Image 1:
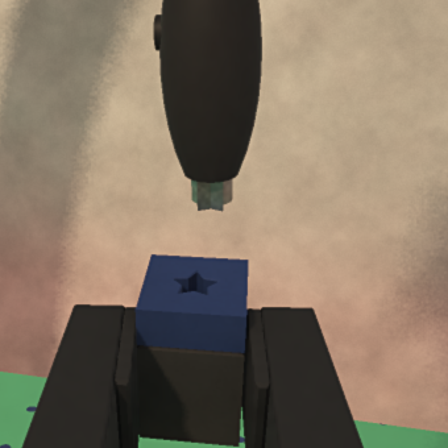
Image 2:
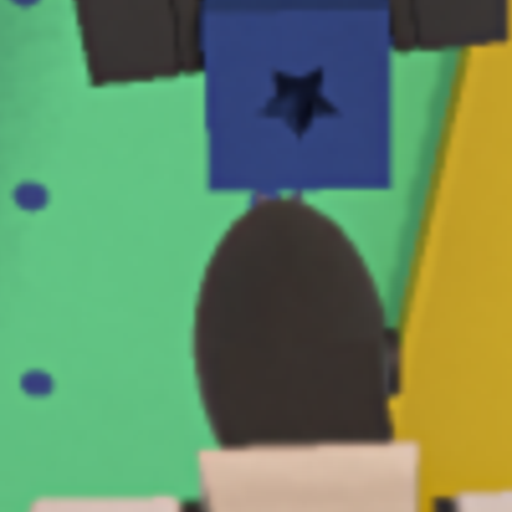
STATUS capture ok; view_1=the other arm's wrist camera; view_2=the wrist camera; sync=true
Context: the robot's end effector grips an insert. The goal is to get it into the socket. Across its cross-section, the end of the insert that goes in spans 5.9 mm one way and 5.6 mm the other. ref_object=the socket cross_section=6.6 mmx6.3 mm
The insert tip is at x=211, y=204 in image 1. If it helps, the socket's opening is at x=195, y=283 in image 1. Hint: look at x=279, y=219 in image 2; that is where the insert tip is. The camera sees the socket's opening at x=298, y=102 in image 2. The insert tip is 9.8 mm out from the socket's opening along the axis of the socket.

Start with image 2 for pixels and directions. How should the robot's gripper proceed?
Shift the insert 1.8 mm right and 6.0 mm closer to the camera. Then slide it straight in.
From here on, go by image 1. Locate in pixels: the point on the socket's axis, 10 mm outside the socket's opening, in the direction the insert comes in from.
x=196, y=221
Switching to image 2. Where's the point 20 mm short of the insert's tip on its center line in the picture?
x=290, y=336
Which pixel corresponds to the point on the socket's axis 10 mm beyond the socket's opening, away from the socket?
x=300, y=146
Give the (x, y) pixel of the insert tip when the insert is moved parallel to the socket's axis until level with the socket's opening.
x=278, y=172
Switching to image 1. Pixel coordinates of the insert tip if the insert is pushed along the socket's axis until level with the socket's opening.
x=209, y=263
